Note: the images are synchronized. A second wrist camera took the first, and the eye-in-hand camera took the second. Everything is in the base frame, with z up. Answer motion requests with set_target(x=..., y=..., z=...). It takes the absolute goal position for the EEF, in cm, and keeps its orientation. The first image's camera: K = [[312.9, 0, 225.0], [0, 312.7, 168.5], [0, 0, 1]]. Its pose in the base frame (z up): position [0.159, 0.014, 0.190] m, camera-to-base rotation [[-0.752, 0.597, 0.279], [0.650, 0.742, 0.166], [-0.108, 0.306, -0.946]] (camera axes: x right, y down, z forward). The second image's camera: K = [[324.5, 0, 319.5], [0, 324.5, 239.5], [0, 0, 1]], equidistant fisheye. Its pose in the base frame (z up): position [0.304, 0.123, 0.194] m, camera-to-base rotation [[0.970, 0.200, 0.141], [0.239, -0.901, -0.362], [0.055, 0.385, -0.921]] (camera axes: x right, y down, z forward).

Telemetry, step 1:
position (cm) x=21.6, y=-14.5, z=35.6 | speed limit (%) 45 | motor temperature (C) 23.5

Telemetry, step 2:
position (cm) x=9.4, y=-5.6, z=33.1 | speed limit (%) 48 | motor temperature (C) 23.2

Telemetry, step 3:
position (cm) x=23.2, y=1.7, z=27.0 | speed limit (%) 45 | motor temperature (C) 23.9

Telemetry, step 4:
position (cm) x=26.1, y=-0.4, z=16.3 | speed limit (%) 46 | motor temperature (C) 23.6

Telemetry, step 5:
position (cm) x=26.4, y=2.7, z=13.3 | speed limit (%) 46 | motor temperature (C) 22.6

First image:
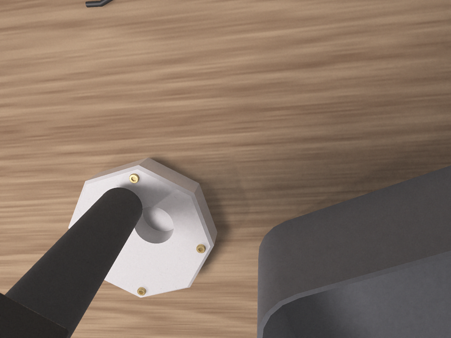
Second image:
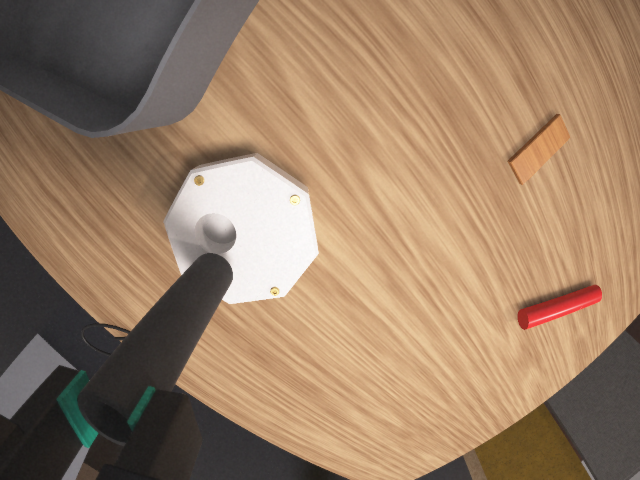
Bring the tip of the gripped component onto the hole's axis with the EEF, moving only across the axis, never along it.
set_target(x=26.1, y=4.9, z=13.3)
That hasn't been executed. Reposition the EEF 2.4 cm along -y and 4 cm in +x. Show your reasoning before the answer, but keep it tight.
Now at x=26.4, y=2.7, z=13.3
Move by x=4.0, y=-2.4, z=0.0
x: 26.4 + 4.0 = 30.4
y: 2.7 - 2.4 = 0.3
z: 13.3 + 0.0 = 13.3
Answer: set_target(x=30.4, y=0.3, z=13.3)
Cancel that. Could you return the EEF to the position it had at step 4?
set_target(x=26.1, y=-0.4, z=16.3)
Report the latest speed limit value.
46%
